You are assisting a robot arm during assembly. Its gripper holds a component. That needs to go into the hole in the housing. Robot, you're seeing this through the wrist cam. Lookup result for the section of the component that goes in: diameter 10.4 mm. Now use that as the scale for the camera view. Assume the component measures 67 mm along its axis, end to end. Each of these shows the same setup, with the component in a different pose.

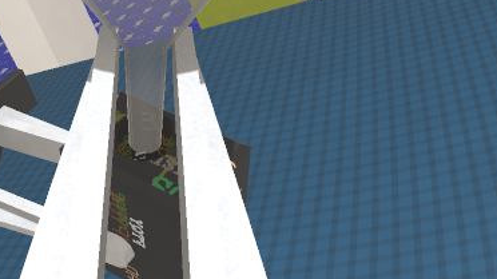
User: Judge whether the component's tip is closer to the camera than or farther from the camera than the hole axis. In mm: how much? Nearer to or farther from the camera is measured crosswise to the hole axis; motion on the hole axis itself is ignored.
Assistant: 11 mm closer
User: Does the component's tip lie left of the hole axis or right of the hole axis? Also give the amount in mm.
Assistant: 0 mm
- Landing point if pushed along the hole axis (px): (146, 163)

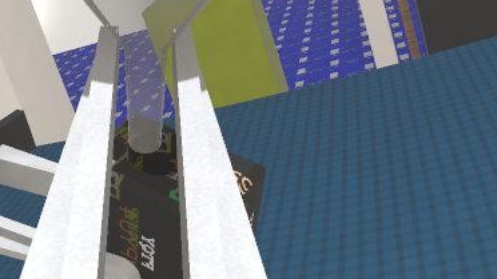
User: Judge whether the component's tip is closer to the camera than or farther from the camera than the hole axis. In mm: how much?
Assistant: 8 mm closer
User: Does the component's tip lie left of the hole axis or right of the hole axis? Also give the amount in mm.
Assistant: 4 mm left
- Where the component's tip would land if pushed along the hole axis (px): (144, 171)

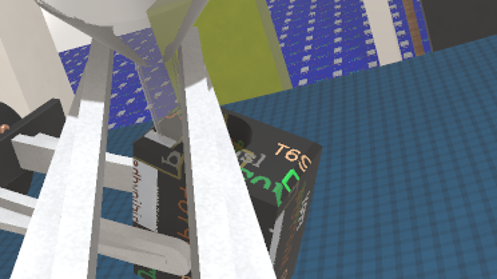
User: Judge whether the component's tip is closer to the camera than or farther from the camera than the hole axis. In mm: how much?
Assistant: 9 mm closer
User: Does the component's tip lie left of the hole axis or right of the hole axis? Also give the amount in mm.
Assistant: 13 mm left
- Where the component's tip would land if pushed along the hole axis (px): (172, 149)

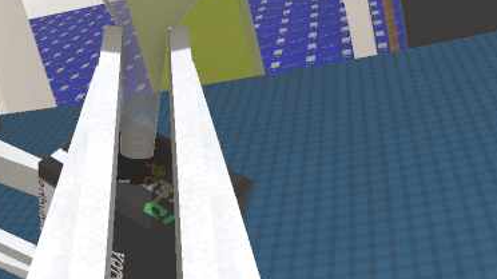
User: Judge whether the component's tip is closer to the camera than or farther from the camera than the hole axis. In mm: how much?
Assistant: 0 mm
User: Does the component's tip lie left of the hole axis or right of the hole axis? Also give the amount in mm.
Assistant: 0 mm
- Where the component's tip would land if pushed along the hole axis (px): (136, 157)

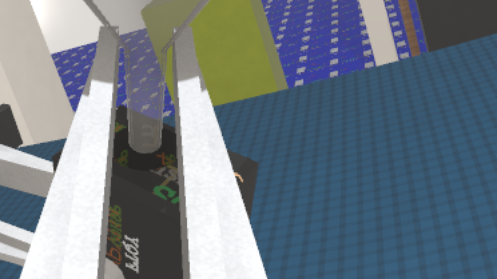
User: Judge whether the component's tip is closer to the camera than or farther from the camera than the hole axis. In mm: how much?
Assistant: 0 mm
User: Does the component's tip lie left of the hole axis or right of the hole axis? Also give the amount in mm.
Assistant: 0 mm
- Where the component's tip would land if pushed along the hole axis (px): (145, 146)

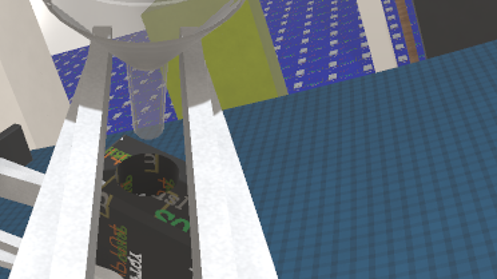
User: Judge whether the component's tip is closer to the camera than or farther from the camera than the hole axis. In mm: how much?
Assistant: 5 mm closer
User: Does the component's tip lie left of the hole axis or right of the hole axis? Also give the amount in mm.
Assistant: 0 mm
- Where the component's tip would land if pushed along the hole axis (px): (147, 184)
